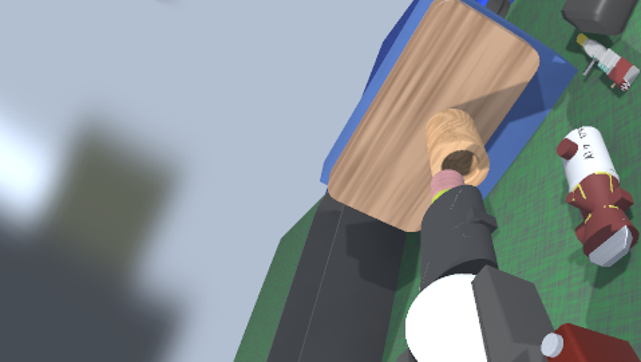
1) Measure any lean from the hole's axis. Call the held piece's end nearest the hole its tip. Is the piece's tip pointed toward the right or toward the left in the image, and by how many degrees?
Toward the right, 4°
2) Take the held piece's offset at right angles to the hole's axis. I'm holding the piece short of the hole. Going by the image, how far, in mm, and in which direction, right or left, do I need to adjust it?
6.9 mm, right
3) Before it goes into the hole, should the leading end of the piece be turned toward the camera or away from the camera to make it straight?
away
